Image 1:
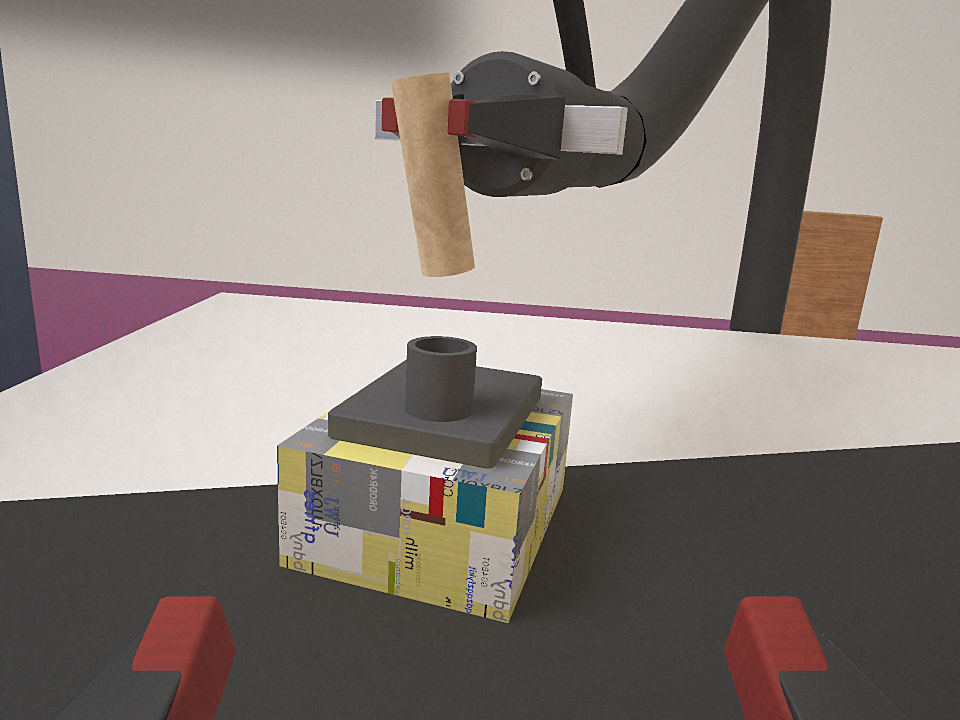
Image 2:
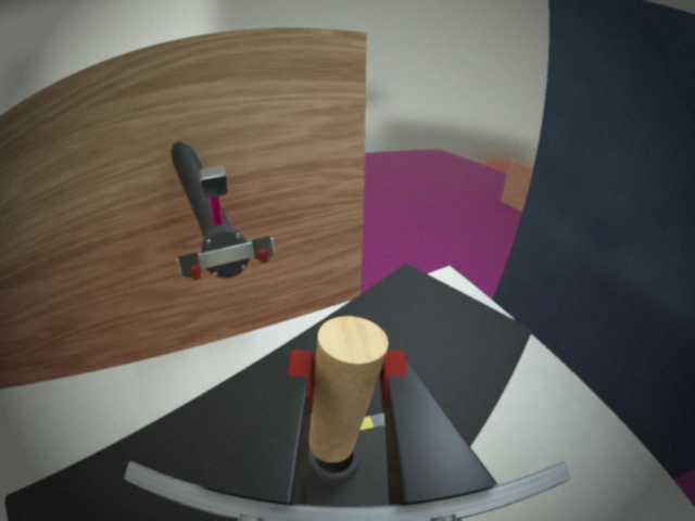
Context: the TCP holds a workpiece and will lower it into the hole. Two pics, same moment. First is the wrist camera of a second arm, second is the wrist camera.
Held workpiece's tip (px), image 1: (448, 269)
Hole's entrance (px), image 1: (442, 345)
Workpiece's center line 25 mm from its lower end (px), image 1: (438, 202)
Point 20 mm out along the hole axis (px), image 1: (444, 294)
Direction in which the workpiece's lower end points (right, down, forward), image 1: [0.13, 0.93, 0.35]
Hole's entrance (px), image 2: (334, 455)
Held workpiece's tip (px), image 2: (331, 443)
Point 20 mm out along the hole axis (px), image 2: (332, 445)
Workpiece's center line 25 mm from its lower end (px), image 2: (337, 416)
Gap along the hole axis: 29.1 mm
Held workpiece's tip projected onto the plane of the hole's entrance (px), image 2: (334, 458)
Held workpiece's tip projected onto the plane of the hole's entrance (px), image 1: (444, 344)
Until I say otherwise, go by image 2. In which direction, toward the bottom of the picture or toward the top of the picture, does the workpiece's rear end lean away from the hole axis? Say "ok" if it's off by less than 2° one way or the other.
Up
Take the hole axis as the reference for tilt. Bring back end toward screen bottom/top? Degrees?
Toward screen bottom, 9°
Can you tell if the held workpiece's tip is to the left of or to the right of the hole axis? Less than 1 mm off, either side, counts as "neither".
neither
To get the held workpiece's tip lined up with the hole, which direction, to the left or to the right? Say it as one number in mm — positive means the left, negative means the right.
-0.1
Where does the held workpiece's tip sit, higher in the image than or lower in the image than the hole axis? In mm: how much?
1.6 mm lower
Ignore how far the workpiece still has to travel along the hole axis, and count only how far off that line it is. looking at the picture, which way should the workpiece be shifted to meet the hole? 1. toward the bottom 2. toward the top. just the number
2
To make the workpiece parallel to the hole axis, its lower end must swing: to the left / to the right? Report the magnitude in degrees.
8° right
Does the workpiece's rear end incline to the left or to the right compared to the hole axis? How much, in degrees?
8° right
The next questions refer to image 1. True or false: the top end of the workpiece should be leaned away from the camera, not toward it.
True
